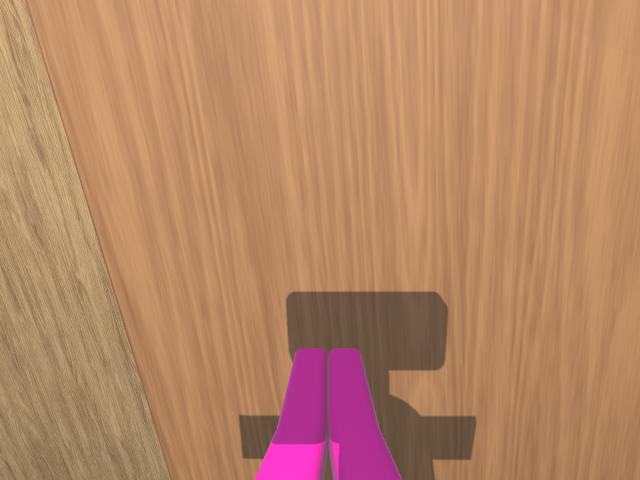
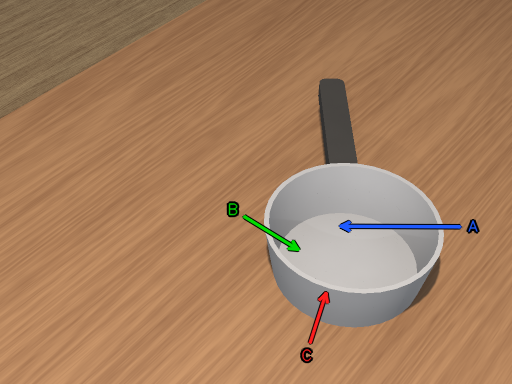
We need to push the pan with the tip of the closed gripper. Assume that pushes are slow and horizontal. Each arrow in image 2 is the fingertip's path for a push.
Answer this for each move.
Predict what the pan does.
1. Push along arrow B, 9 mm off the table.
It slides, and turns counterclockwise by about 15° (seen from above).
